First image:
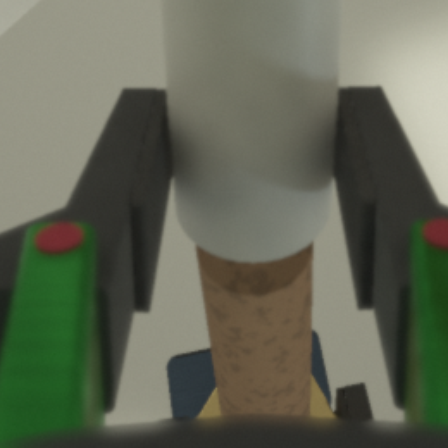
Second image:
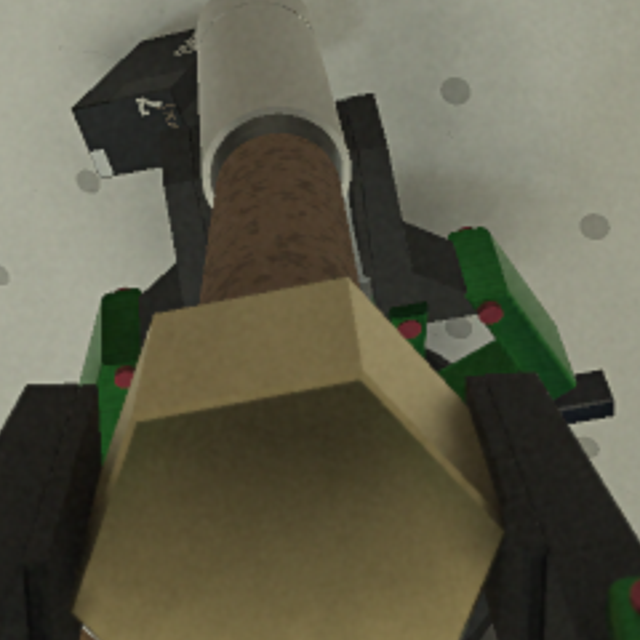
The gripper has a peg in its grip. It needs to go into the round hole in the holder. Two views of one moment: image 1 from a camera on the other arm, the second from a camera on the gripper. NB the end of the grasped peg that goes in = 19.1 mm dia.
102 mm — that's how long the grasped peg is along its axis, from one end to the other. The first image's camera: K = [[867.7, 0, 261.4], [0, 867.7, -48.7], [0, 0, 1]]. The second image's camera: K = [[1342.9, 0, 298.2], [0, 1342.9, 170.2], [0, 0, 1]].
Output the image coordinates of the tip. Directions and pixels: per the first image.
(254, 239)
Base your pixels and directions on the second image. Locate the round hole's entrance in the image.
(276, 175)
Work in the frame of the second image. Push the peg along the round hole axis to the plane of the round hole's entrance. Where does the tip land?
(273, 160)
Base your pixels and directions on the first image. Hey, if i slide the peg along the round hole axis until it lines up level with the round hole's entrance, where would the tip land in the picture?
(254, 186)
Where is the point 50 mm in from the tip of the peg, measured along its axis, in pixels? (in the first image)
(263, 372)
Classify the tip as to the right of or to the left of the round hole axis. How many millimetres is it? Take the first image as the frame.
0 mm
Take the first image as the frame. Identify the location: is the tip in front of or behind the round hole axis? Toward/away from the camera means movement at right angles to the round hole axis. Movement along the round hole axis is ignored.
Behind
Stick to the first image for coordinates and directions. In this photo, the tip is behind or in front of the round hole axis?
Behind
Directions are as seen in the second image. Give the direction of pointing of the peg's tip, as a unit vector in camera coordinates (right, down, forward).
[-0.02, -0.27, 0.96]
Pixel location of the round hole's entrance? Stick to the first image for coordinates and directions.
(253, 198)
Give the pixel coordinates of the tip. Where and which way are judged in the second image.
(278, 194)
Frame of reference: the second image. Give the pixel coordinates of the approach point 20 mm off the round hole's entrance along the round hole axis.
(286, 235)
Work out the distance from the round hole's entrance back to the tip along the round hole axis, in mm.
12 mm
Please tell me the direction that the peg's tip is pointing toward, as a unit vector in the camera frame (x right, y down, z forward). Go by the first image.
[-0.03, -0.75, -0.66]
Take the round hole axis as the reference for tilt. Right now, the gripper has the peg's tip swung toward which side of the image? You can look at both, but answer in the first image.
Left
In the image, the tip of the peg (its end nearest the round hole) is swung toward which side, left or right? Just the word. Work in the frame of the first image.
left
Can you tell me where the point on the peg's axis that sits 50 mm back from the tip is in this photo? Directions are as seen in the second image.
(281, 319)
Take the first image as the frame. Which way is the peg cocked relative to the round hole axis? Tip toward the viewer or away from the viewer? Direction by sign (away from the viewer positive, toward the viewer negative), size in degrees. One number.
-11
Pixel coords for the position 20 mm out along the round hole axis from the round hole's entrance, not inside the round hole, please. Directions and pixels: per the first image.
(253, 286)
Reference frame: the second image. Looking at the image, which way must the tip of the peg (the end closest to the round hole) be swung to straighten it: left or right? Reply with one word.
left
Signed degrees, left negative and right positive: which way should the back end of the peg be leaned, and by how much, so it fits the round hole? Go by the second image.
+2°
